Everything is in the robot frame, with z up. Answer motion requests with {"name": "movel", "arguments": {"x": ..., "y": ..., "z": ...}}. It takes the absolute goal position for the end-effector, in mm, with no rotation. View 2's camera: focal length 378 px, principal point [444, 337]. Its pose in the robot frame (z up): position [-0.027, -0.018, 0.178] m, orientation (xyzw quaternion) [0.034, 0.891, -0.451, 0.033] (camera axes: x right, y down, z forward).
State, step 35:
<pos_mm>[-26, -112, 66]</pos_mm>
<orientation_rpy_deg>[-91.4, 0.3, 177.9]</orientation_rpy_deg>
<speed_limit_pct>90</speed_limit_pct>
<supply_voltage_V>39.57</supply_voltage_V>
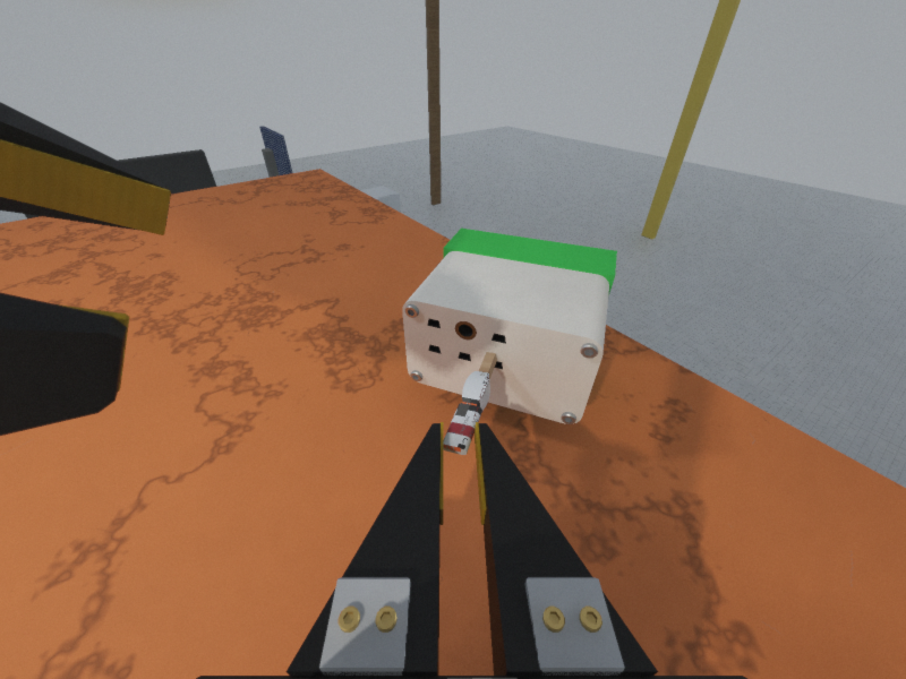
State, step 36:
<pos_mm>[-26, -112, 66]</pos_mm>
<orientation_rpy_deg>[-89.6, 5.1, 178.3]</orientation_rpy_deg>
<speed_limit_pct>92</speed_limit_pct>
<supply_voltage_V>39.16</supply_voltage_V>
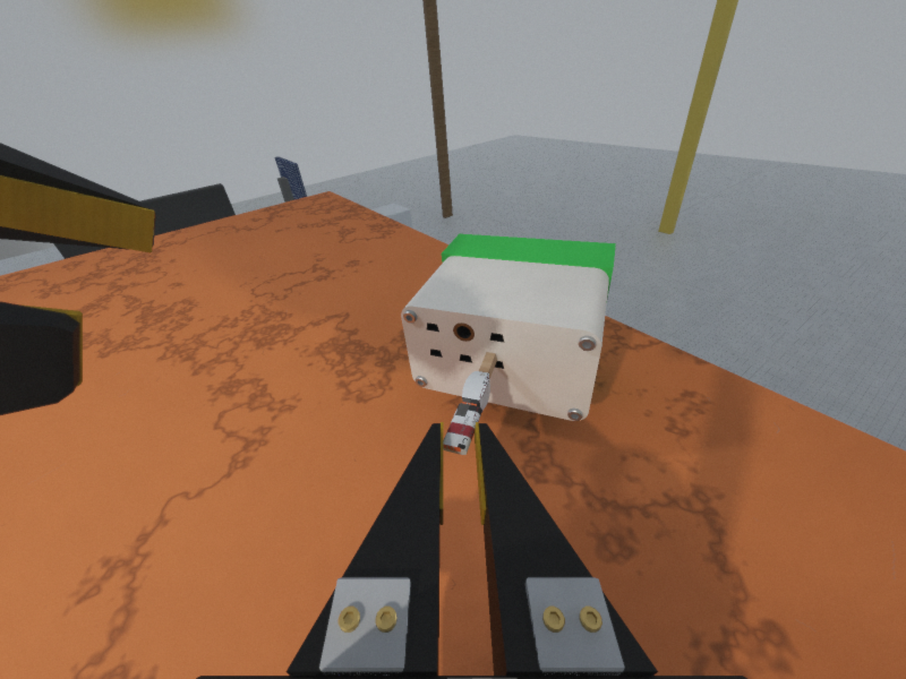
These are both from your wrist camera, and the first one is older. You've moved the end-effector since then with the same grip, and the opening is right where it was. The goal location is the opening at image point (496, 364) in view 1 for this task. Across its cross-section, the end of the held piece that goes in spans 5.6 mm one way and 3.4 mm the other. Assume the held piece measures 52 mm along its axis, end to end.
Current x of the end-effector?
-26 mm
